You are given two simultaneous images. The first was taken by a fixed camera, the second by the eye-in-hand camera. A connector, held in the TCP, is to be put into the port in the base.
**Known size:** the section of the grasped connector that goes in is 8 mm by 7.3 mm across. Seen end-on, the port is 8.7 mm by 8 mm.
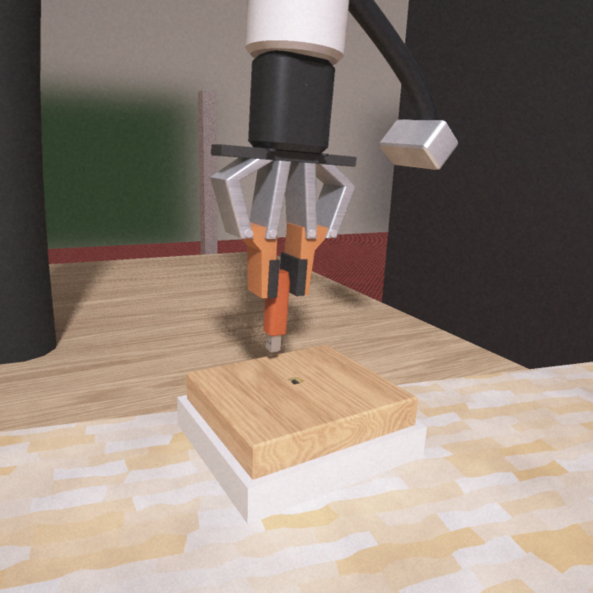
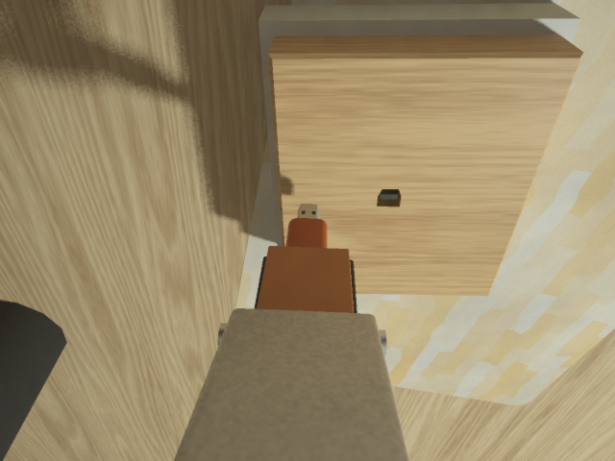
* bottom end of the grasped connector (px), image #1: (273, 349)
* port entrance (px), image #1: (296, 380)
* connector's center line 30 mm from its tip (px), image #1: (276, 305)
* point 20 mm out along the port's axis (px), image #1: (297, 349)
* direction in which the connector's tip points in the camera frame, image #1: [-0.08, 0.96, 0.26]
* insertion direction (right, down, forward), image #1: [-0.04, 0.96, 0.29]
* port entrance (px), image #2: (389, 198)
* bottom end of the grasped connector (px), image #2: (308, 211)
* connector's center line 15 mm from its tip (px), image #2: (307, 238)
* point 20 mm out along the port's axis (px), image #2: (395, 233)
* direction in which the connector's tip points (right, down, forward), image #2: [0.04, -0.61, 0.79]
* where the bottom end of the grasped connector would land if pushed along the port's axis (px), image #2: (309, 196)
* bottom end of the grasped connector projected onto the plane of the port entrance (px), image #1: (272, 362)

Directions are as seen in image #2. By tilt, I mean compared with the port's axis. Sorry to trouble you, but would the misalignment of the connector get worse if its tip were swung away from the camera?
Yes

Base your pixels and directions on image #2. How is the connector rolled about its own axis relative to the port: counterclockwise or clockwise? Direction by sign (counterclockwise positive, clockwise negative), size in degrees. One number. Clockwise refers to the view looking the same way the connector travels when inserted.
-2

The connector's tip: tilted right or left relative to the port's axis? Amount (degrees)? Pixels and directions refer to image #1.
left, 2 deg

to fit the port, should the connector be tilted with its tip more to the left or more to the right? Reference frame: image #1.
right
